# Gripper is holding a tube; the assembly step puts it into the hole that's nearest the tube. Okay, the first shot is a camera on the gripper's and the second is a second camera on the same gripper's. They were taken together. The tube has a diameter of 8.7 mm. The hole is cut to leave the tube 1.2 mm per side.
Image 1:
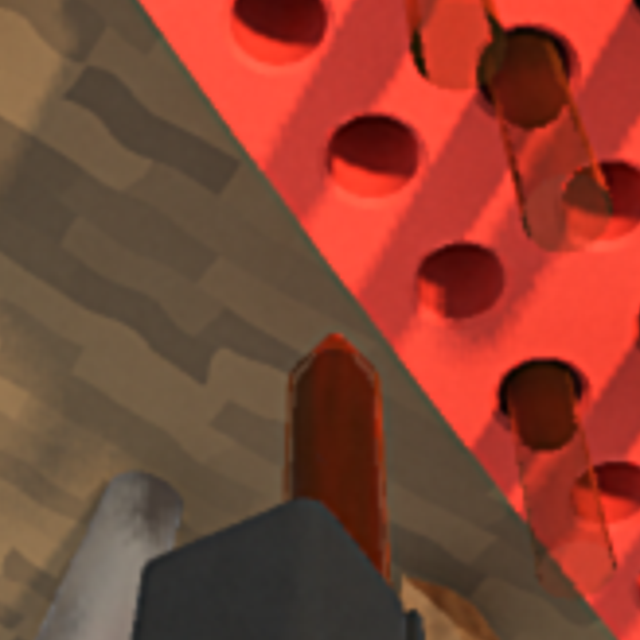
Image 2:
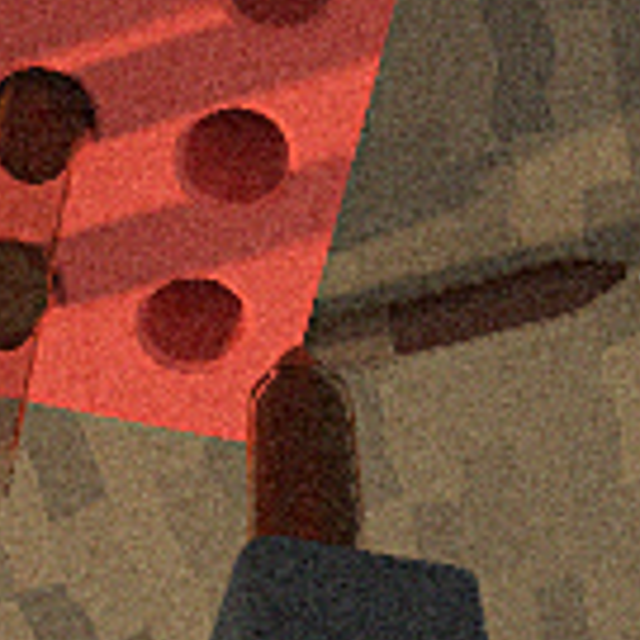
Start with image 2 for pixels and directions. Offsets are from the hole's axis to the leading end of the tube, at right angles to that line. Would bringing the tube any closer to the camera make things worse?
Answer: No
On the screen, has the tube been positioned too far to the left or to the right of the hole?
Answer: It has been positioned too far to the right.
